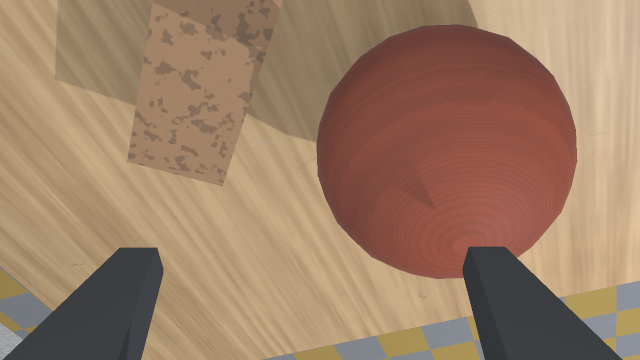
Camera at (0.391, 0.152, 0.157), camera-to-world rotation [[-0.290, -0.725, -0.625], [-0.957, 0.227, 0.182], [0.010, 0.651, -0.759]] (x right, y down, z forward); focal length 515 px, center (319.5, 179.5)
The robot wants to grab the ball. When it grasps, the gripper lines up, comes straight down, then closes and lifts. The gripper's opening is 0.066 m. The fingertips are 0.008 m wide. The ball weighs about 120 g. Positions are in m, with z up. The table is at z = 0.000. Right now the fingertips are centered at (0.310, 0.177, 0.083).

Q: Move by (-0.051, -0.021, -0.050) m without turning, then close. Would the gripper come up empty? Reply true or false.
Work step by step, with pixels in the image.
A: Open fingertips: (319, 227) and (511, 226)
Their height above the table: 0.033 m
Way in: clear.
The fingers overlap it by 0.022 m from their tips.
They only catch its edge, so the first finger pushes it aside.
Answer: true
